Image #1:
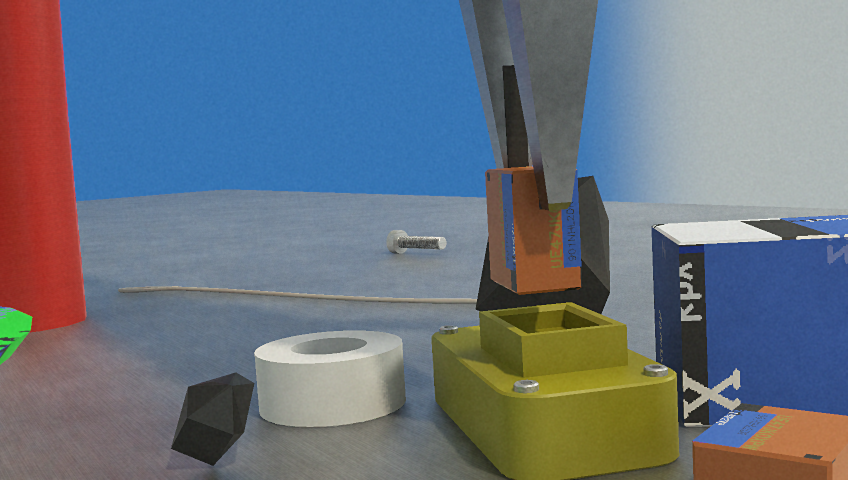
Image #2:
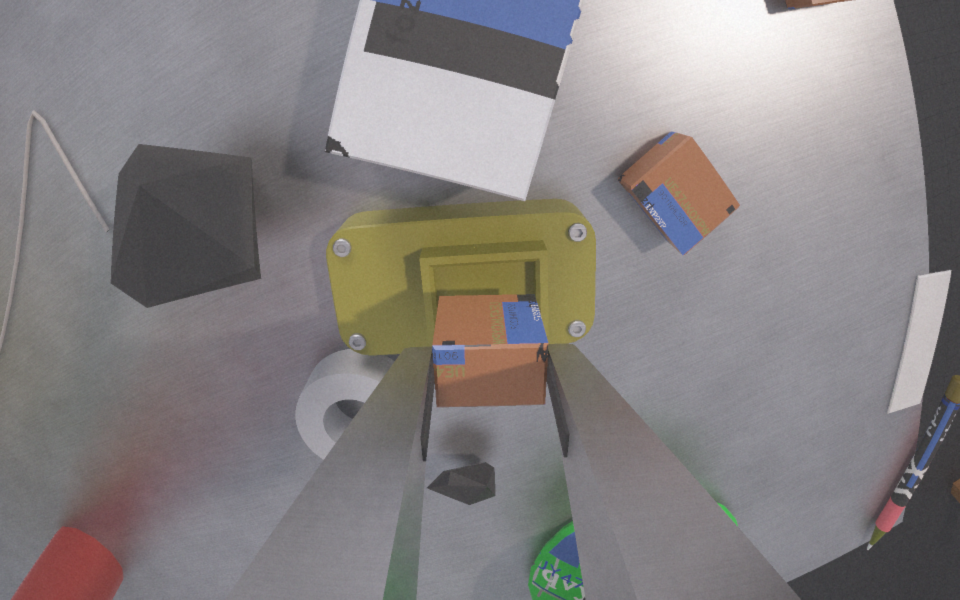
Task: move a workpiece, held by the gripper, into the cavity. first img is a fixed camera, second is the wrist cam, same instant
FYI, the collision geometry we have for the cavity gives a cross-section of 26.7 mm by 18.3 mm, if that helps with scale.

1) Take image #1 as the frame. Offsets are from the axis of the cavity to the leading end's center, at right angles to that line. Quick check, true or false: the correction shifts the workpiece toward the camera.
False
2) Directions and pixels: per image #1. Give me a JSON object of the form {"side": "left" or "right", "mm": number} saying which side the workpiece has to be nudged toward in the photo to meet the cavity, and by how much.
{"side": "right", "mm": 3}
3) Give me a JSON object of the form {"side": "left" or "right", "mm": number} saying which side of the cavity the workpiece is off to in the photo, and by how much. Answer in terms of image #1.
{"side": "left", "mm": 3}
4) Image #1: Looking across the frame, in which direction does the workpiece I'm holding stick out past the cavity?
To the left.
